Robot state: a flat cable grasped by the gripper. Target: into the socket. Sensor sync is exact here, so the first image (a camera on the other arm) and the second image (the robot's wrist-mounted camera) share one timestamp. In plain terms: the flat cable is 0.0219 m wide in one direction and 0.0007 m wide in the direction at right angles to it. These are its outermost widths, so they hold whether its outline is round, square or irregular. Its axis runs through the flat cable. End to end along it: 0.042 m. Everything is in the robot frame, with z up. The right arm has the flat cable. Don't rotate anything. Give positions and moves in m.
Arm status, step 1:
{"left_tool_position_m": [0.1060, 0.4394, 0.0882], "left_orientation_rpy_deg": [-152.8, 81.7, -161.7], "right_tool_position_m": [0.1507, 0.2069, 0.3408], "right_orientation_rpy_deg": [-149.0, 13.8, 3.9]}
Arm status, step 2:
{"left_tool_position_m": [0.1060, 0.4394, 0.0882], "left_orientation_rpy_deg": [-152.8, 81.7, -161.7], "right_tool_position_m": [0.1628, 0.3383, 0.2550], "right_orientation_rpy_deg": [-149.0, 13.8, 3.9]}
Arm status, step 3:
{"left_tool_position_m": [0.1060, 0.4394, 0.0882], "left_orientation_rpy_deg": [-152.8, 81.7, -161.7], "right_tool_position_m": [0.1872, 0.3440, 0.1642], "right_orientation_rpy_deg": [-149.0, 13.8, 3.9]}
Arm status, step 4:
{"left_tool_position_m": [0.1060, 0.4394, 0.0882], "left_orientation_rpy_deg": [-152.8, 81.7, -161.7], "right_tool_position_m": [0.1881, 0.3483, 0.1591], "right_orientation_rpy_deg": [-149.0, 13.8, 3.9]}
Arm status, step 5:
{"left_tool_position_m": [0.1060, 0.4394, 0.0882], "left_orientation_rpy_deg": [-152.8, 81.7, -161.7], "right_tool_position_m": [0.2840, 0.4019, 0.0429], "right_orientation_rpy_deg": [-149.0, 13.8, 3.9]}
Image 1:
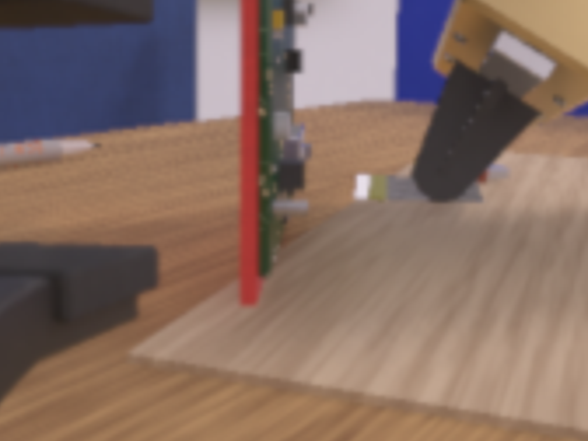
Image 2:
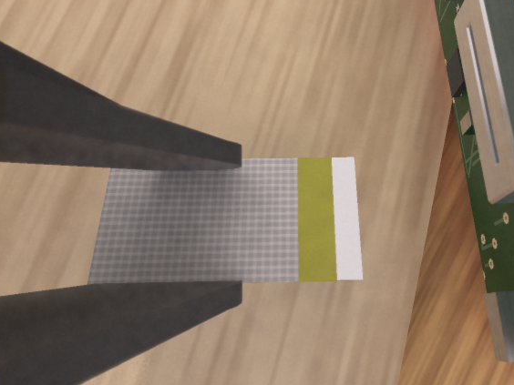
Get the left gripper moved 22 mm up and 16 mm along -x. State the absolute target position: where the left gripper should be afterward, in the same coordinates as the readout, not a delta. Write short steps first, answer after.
Now at [0.1060, 0.4394, 0.0882]
Move by [-0.0160, 0.0000, 0.0220]
x: 0.1060 - 0.0160 = 0.0900
y: 0.4394 + 0.0000 = 0.4394
z: 0.0882 + 0.0220 = 0.1102
Answer: [0.0900, 0.4394, 0.1102]

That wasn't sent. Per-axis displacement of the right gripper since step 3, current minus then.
[0.0968, 0.0579, -0.1213]
